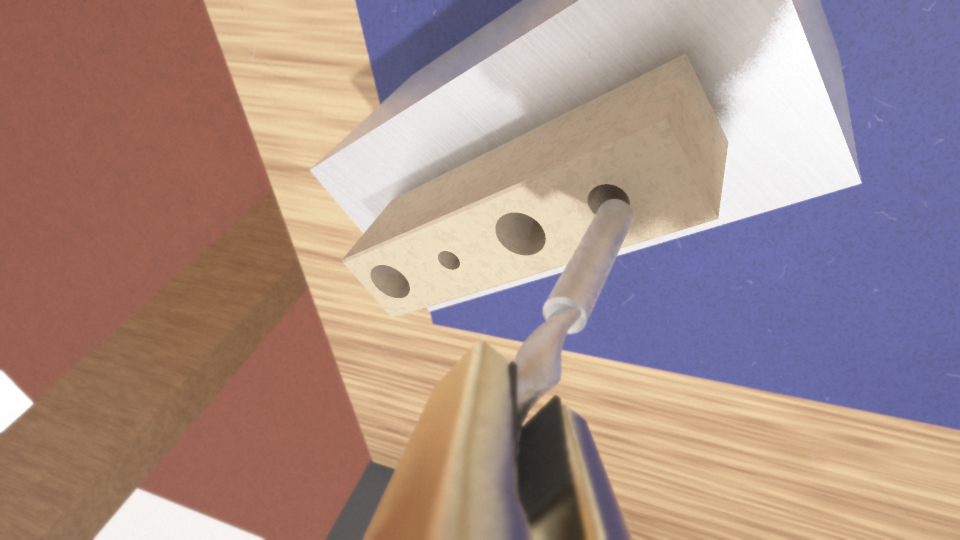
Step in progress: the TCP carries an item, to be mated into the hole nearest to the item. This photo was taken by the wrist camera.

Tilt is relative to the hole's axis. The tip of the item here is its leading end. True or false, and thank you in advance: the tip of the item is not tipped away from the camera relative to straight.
False
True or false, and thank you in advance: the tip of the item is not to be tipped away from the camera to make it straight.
True
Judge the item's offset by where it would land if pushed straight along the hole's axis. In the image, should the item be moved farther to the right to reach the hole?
No
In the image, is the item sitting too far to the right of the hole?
Yes
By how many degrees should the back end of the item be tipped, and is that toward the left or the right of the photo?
4°, toward the right.
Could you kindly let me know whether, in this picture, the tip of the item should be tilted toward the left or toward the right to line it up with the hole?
The tip should be tilted toward the left.
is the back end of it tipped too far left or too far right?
left
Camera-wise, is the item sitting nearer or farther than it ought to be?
nearer
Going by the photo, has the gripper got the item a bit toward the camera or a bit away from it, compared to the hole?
A bit toward the camera, 1 mm.
